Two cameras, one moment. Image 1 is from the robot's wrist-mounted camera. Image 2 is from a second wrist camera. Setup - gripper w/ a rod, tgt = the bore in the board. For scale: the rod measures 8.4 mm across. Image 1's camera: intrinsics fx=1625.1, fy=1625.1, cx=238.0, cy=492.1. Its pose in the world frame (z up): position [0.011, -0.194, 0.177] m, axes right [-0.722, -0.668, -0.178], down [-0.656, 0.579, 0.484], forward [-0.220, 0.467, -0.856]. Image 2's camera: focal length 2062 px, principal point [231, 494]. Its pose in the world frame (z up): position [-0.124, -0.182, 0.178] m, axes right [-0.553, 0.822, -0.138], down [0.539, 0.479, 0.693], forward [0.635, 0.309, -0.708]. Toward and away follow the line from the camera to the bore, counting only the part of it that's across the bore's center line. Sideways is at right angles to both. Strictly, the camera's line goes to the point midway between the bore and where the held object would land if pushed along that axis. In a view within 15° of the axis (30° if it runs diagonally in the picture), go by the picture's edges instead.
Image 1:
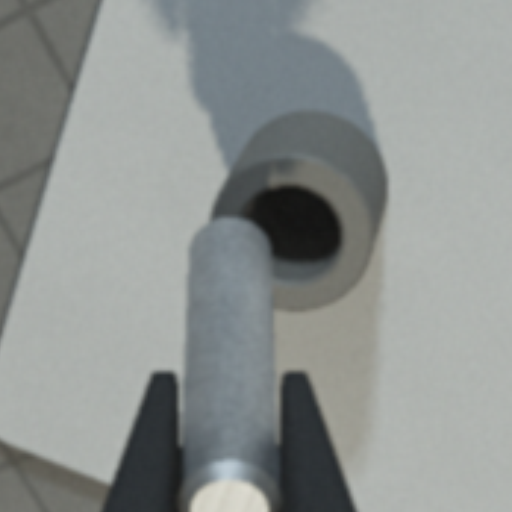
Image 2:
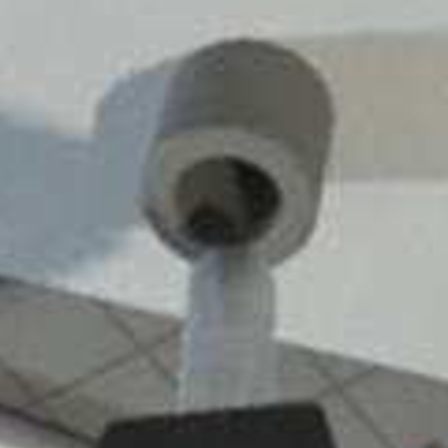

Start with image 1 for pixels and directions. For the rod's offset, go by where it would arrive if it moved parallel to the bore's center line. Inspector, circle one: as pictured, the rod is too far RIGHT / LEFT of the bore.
Left
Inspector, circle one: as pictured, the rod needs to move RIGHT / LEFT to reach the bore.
Right
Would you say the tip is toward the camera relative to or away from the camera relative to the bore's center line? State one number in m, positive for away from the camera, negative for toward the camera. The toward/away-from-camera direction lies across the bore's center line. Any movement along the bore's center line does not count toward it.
0.0024
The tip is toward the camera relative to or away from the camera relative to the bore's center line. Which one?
Away
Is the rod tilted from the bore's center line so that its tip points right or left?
Left
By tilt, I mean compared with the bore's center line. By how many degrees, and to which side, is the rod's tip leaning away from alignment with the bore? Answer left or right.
13 degrees, left
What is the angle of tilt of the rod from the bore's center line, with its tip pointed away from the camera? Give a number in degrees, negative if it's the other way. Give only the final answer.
-3
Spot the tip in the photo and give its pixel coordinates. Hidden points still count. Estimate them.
[229, 249]
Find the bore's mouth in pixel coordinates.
[290, 235]
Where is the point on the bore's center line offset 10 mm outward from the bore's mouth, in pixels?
[275, 270]
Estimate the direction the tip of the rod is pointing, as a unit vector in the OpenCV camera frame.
[0.00, -0.61, 0.79]
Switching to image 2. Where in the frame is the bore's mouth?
[228, 204]
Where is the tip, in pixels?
[231, 280]
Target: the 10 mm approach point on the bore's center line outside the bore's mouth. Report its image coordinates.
[213, 268]
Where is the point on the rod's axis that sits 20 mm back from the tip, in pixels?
[226, 383]
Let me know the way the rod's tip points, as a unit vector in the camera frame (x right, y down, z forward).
[0.02, -0.54, 0.84]
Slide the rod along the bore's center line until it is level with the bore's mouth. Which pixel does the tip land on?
[238, 251]
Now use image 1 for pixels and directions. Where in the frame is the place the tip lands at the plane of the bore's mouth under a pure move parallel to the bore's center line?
[237, 233]
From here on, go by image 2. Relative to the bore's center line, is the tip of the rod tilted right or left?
Left
